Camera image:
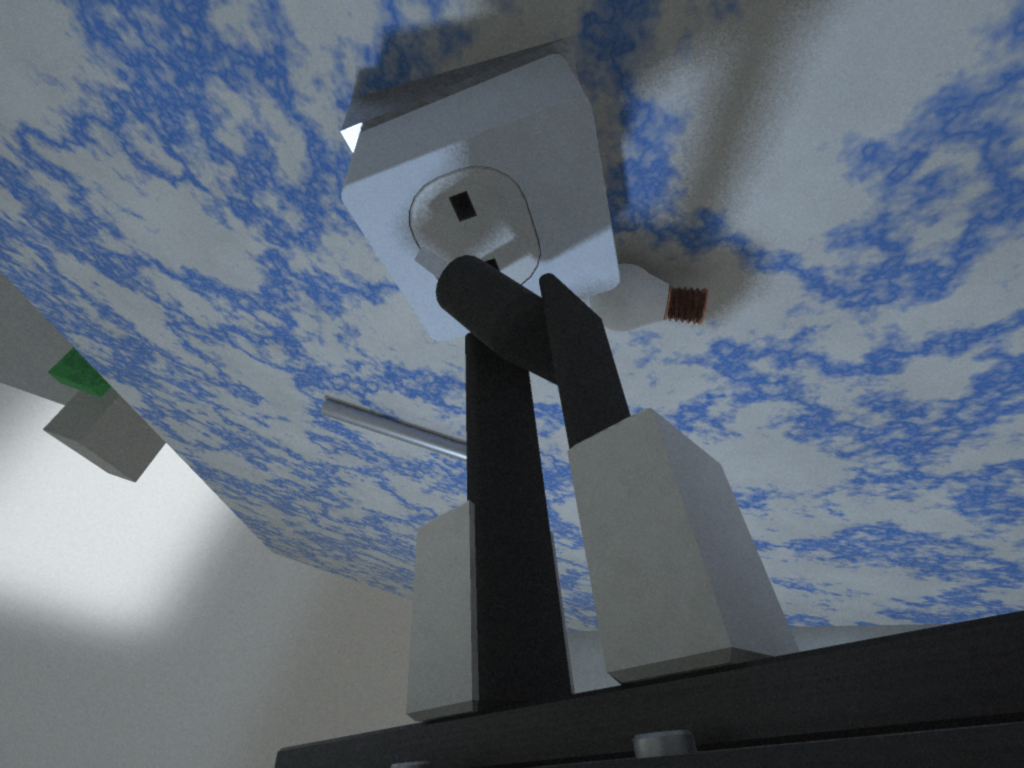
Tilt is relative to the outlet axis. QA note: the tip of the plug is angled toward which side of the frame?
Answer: Left

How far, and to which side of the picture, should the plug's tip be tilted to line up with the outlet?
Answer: 30.3° to the right

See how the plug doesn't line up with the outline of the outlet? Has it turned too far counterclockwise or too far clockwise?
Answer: counterclockwise

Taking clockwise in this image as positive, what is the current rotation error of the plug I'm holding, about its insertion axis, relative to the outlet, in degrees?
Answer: -25.1°

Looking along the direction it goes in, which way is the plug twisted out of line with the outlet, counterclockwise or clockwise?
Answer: It's twisted 25.1° counterclockwise out of line.

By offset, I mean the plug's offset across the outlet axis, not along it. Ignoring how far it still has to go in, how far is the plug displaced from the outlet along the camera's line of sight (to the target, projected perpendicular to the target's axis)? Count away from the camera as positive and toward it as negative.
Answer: +4 mm

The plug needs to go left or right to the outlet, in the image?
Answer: Right

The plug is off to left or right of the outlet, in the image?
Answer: Left

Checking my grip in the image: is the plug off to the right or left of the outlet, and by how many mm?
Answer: Left, 7 mm

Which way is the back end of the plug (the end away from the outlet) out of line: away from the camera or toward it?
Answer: Toward it

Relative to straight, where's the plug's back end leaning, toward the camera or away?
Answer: It's leaning toward the camera.

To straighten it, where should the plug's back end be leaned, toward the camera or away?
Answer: It should be leaned away from the camera.
